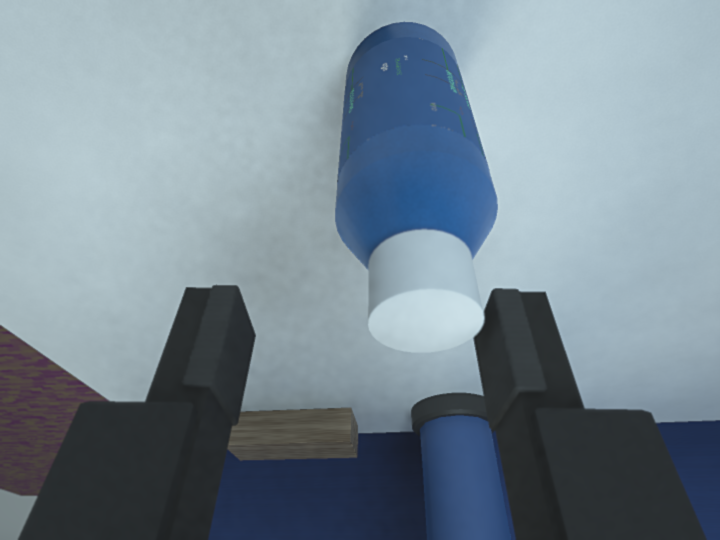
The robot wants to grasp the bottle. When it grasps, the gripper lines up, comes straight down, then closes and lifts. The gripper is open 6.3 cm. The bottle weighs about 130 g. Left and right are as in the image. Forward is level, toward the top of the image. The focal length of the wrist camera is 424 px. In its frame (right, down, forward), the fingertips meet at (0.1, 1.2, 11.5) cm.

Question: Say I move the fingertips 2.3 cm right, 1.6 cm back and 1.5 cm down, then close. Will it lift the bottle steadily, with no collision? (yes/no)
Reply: no

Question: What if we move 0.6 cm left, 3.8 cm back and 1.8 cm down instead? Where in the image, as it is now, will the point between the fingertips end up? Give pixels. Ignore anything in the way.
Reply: (347, 330)

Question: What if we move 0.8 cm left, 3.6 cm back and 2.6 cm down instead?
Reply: (341, 310)
